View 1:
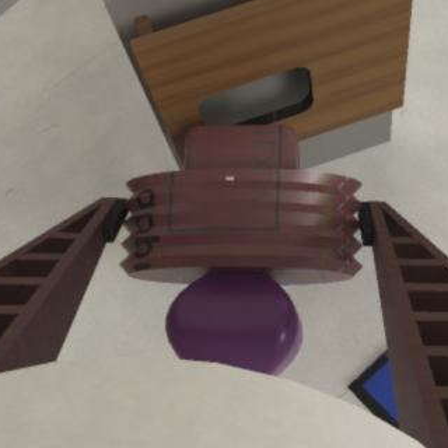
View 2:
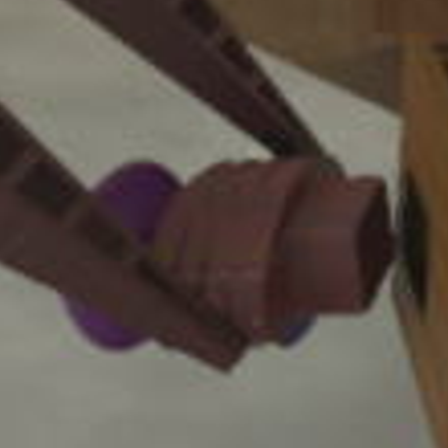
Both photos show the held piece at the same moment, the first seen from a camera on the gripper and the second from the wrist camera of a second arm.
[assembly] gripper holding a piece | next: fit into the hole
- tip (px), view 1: [244, 138]
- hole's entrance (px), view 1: [257, 105]
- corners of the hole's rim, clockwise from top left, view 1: [195, 100], [309, 62], [314, 109], [210, 143]
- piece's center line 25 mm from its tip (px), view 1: [241, 236]
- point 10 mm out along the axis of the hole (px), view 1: [270, 136]
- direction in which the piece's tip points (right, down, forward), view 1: [0.02, -0.97, 0.25]
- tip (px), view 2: [376, 242]
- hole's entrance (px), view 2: [415, 241]
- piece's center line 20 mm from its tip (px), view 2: [270, 247]
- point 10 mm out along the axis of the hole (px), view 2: [359, 242]
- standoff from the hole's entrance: 6 mm
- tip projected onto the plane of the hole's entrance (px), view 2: [409, 242]
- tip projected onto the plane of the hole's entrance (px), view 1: [237, 118]
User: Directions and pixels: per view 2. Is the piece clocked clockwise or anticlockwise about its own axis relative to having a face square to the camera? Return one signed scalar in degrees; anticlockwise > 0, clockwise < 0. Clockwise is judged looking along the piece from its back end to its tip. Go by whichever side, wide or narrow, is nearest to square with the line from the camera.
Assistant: -24
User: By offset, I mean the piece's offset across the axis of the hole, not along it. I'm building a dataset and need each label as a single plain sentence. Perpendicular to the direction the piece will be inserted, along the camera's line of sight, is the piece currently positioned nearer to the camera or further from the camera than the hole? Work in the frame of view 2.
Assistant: It is positioned further from the camera.
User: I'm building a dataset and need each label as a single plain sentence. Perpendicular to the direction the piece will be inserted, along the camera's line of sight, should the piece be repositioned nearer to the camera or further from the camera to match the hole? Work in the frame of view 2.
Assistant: It should be repositioned nearer to the camera.
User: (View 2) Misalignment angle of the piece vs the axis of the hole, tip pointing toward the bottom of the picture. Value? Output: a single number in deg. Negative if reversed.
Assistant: -1
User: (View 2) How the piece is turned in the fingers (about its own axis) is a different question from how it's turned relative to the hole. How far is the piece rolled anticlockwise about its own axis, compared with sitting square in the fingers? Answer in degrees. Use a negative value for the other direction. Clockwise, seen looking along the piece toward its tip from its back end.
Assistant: 4
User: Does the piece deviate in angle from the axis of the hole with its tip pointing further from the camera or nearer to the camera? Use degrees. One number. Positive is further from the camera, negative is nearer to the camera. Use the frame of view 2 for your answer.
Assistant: -23
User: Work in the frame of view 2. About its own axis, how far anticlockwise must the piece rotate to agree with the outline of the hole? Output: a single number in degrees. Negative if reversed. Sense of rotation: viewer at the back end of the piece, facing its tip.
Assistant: -1
